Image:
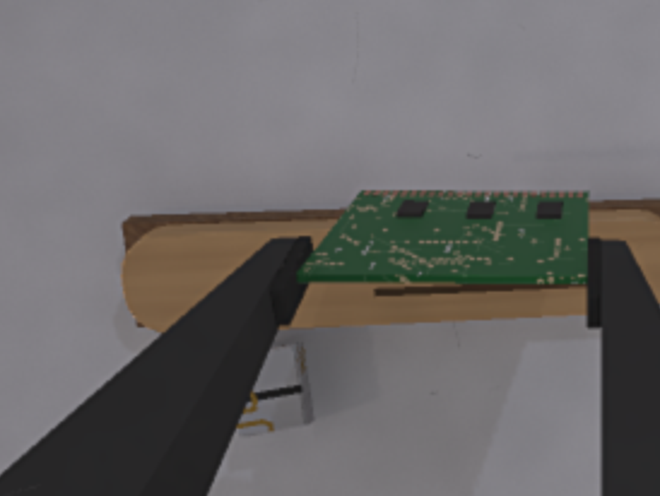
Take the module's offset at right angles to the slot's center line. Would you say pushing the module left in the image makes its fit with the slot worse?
Yes
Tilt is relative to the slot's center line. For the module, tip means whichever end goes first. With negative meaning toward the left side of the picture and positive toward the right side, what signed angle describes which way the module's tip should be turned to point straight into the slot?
-7°
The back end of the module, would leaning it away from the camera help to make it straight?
No
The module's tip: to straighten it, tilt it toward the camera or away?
Away, by 2°.
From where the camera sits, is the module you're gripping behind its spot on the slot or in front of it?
In front
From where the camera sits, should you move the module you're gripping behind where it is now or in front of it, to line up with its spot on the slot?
Behind
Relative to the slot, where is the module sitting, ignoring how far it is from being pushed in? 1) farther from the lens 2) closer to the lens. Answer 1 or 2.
2
